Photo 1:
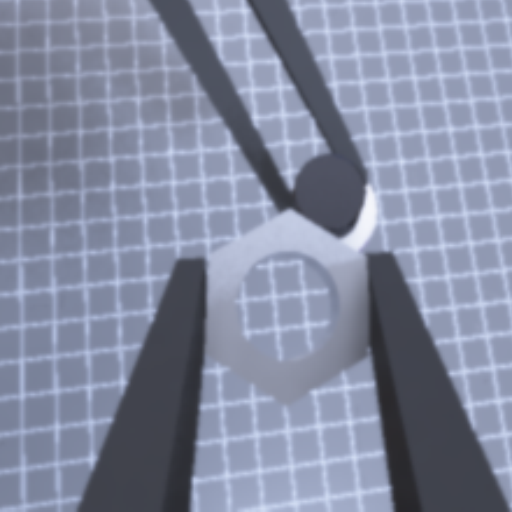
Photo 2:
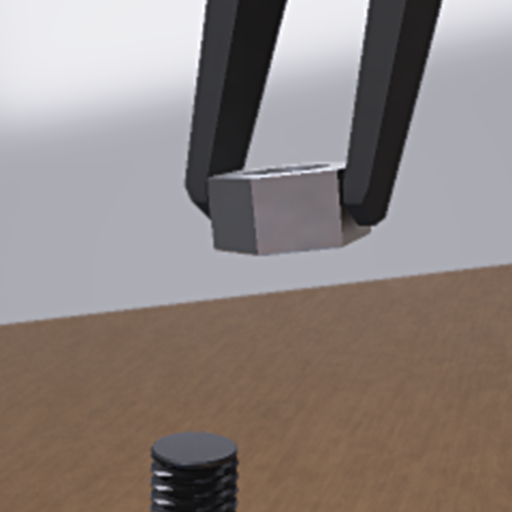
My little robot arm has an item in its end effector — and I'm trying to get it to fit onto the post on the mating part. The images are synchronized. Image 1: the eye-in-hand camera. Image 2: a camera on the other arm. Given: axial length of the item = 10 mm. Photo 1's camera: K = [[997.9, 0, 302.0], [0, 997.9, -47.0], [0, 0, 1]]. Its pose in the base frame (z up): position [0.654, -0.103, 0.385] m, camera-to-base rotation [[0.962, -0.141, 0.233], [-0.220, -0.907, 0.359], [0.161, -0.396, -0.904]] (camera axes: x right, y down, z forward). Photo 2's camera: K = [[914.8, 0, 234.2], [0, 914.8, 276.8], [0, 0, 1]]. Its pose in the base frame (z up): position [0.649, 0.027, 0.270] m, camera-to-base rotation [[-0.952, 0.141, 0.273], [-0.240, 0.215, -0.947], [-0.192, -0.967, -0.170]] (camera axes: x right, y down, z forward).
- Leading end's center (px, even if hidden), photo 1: (283, 307)
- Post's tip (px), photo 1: (329, 190)
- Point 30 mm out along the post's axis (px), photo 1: (328, 169)
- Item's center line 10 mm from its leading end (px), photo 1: (288, 304)
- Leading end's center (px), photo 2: (292, 242)
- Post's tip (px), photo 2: (194, 446)
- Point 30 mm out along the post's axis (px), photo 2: (197, 219)
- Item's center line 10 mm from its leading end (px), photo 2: (286, 171)
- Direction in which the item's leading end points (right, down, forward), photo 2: [0.10, 0.98, 0.18]
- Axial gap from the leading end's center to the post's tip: 25.6 mm
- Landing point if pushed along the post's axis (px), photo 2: (287, 416)
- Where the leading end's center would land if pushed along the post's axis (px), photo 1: (291, 304)

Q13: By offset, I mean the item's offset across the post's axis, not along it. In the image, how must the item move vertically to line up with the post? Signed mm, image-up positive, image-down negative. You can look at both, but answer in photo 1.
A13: +17.0 mm

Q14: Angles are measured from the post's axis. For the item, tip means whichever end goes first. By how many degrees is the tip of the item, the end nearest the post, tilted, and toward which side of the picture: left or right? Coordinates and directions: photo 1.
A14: 6° to the left

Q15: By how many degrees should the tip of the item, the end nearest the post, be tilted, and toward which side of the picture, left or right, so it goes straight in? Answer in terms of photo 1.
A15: 6° to the right

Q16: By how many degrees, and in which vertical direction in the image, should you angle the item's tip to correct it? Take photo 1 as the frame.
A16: 3° up

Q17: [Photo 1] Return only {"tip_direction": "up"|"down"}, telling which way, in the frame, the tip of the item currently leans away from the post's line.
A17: {"tip_direction": "down"}

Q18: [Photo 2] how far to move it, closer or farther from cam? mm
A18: closer, 12.7 mm
